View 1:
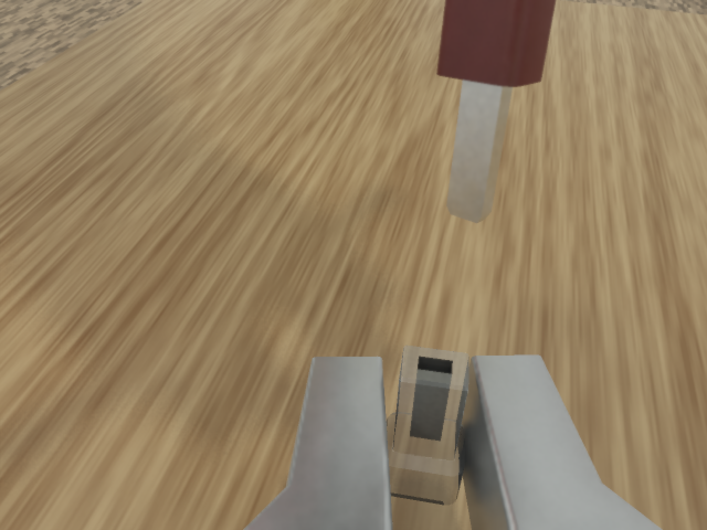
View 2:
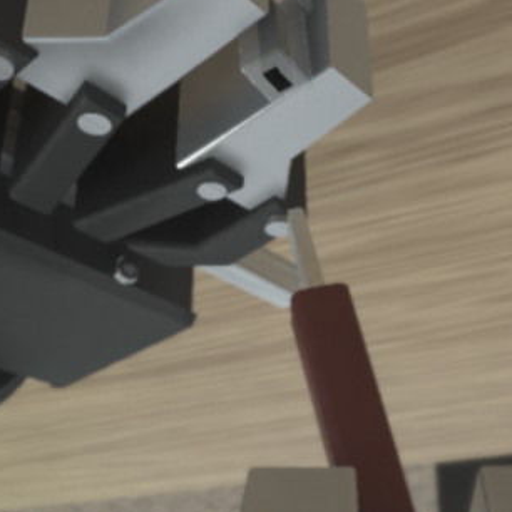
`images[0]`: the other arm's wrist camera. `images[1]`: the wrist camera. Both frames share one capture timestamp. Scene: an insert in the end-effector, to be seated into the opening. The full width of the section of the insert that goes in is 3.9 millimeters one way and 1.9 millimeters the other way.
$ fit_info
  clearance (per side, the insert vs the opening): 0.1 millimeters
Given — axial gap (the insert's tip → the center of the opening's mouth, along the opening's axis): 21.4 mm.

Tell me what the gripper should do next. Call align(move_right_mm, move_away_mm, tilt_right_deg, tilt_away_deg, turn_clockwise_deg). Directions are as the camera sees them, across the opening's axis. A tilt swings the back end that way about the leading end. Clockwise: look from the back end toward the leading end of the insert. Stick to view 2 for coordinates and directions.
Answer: align(-0.5, -1.0, -8, 4, -32)
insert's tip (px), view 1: x=467, y=216
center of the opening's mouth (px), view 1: x=435, y=364
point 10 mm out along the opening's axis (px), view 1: x=444, y=302
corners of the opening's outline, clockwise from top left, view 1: x=418, y=356, x=452, y=360, x=452, y=373, x=417, y=369
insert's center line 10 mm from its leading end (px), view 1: x=482, y=115
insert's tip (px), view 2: x=294, y=217
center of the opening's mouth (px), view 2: x=277, y=79
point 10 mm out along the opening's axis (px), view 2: x=282, y=138
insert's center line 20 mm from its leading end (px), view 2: x=333, y=357
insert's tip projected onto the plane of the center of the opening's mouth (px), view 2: x=281, y=84
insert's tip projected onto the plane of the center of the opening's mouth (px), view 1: x=444, y=366
